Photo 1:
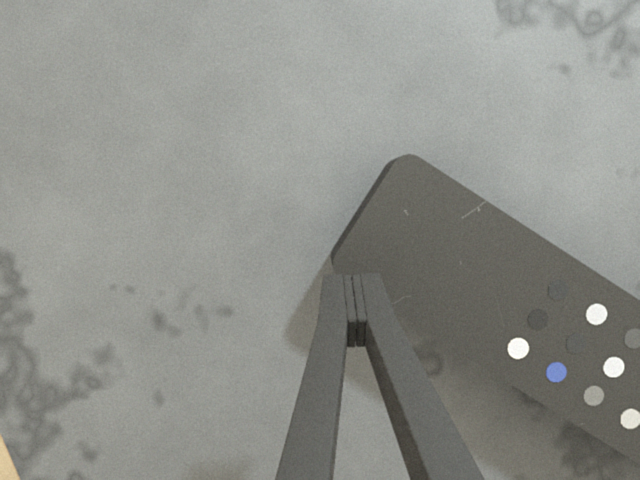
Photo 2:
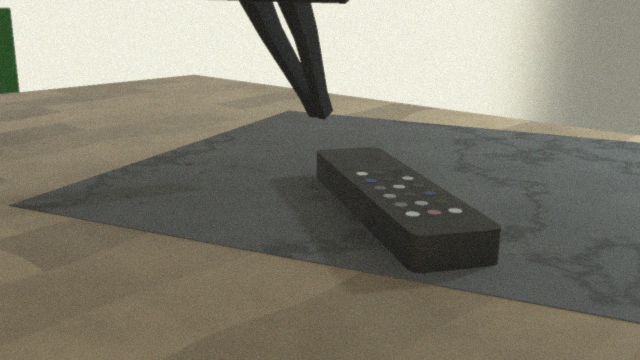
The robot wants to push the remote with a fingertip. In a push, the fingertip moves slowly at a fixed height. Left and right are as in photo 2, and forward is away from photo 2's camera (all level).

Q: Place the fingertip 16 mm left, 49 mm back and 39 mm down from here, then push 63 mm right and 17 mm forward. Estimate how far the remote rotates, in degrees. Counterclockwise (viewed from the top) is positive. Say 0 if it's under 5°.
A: -26
